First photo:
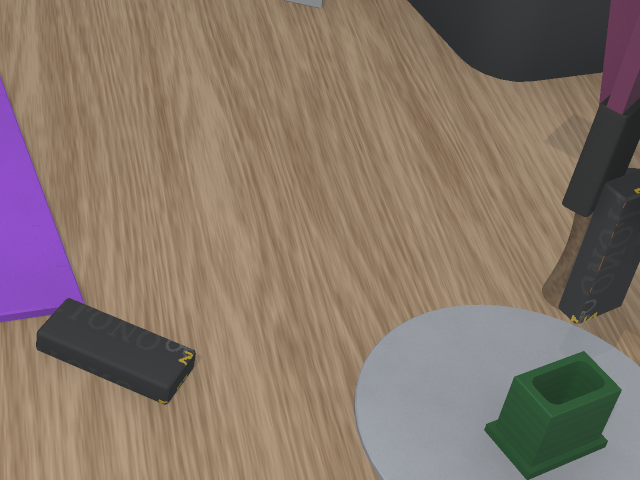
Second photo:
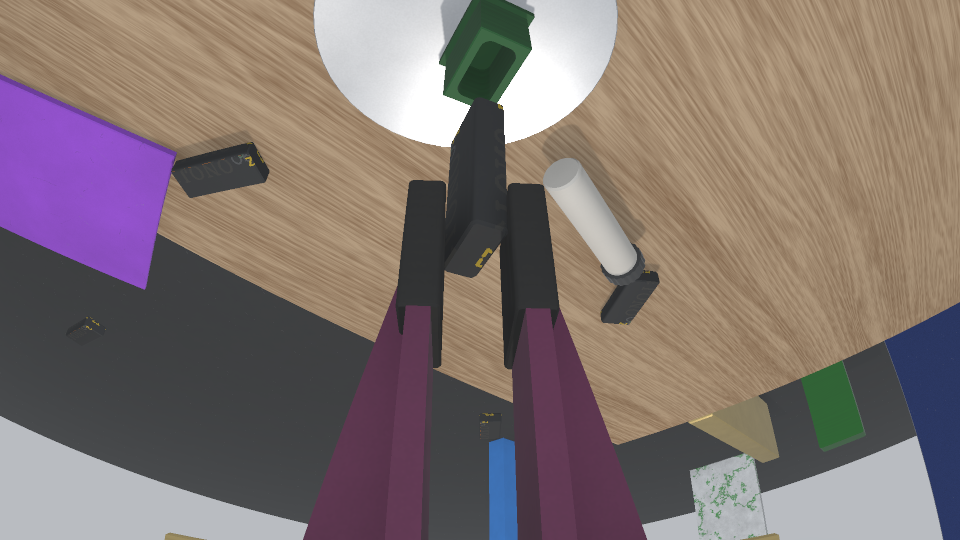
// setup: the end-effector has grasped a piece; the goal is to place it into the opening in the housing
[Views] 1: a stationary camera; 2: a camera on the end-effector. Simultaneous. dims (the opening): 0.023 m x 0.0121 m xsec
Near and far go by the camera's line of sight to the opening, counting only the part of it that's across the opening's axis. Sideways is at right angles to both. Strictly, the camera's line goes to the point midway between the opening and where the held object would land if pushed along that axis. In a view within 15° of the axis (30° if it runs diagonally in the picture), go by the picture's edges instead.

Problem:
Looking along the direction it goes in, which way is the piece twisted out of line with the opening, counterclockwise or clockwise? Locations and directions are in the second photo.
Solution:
It's twisted 3° counterclockwise out of line.
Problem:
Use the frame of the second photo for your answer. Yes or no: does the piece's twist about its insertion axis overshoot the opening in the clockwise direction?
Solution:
No
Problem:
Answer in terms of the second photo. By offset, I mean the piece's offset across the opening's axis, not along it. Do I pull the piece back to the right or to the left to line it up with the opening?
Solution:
right
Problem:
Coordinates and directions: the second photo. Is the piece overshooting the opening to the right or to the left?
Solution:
left
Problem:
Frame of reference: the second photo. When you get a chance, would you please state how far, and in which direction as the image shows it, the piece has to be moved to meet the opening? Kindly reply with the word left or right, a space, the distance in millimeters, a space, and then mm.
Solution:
right 2.9 mm
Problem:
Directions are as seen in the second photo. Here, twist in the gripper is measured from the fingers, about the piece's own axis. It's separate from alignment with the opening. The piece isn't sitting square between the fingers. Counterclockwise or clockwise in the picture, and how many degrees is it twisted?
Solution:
Clockwise, 21°
